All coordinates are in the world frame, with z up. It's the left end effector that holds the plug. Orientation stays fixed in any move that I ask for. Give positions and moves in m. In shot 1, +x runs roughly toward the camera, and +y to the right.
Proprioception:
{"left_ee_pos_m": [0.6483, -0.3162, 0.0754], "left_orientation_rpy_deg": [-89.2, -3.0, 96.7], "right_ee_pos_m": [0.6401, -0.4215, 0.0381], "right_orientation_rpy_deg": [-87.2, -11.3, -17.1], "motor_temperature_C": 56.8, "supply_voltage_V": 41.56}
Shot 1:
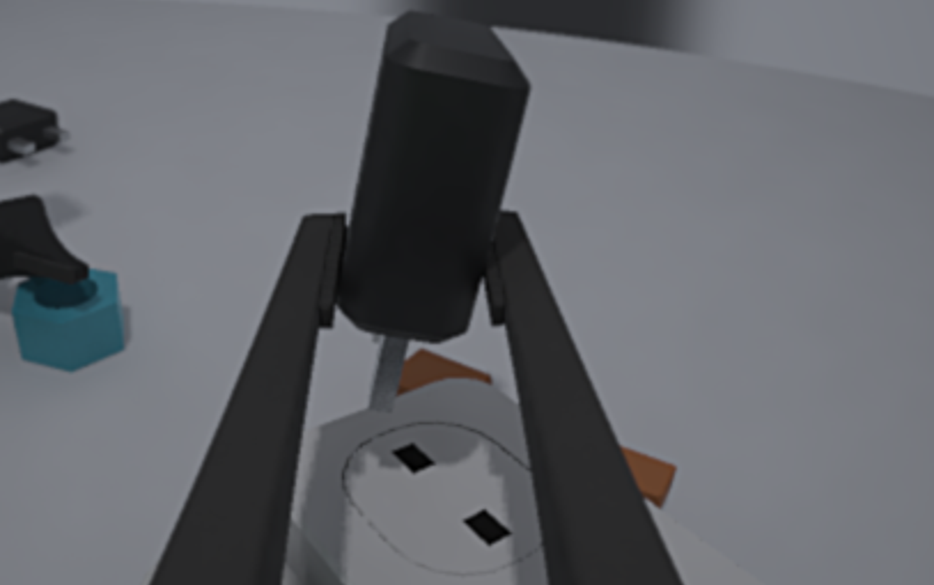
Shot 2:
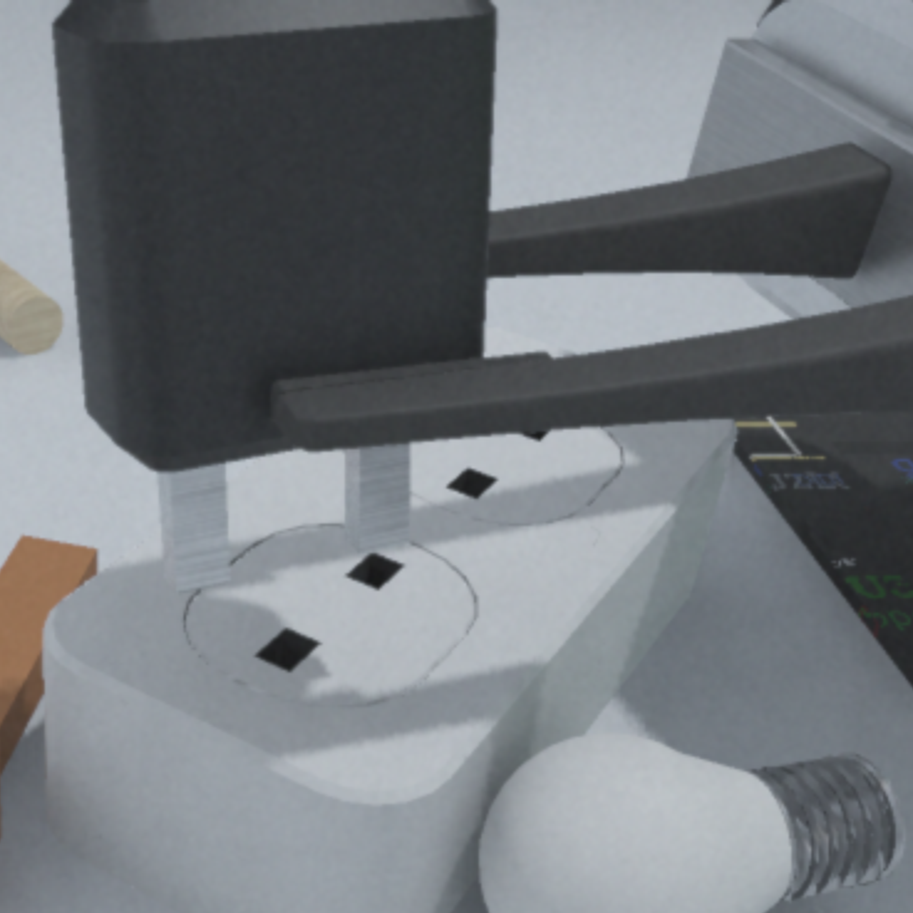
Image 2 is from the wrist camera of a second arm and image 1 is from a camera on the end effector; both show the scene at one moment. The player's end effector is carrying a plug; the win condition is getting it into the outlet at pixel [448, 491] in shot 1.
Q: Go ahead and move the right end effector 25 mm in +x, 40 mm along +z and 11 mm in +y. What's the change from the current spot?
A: [0.0250, 0.0110, 0.0400]

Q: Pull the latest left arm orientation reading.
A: [-89.2, -3.0, 96.7]
